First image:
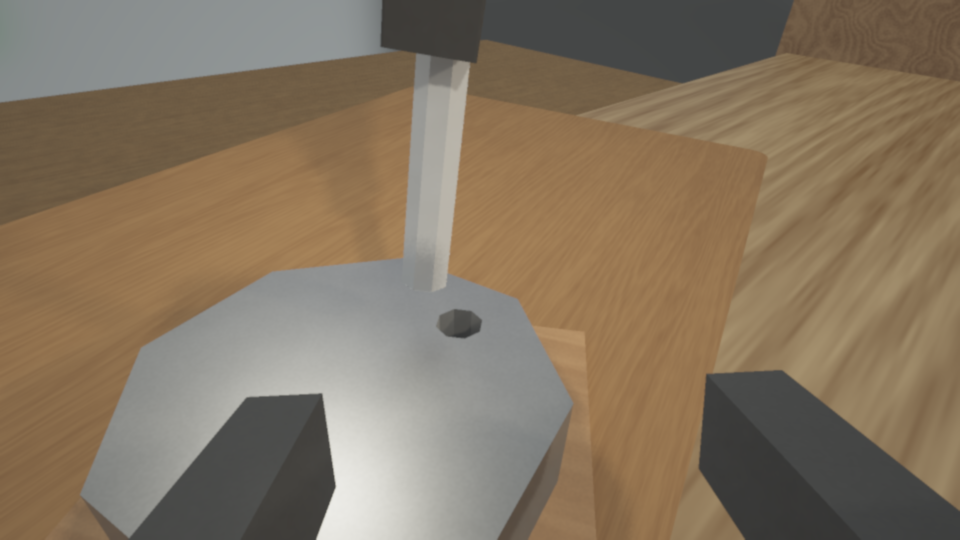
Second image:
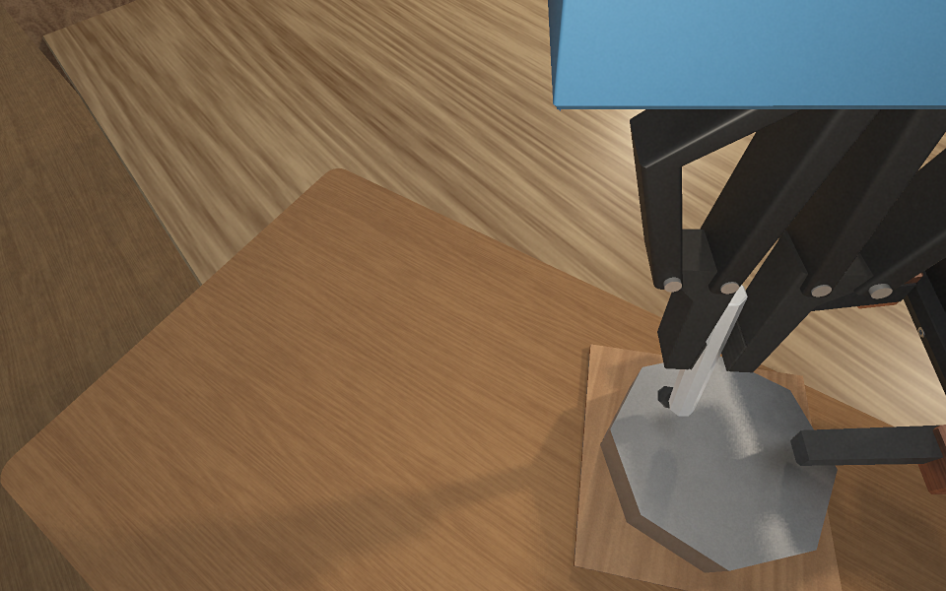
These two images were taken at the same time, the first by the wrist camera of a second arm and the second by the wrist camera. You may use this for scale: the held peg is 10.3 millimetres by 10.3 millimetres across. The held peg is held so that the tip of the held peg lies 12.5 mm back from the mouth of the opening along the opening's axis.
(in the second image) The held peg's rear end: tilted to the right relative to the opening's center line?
No
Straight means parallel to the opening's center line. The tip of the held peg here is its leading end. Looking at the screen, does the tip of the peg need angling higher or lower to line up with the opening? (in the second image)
Higher
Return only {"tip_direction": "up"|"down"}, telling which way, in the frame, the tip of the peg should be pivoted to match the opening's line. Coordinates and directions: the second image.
{"tip_direction": "up"}
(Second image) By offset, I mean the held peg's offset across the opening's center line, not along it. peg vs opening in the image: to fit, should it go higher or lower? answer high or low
high
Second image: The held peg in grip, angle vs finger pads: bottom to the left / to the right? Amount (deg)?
7.5° right
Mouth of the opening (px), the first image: (459, 323)
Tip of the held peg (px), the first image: (424, 282)
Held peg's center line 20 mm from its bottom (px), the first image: (431, 202)
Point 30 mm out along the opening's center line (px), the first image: (461, 217)
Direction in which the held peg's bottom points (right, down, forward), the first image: [-0.12, 0.89, 0.43]
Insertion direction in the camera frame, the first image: [-0.04, 0.83, 0.55]
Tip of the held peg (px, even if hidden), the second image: (681, 405)
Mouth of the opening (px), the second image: (669, 397)
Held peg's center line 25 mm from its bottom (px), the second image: (691, 381)
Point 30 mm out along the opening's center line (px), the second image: (690, 373)
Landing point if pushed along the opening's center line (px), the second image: (672, 414)
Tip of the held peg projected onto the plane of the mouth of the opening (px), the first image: (425, 322)
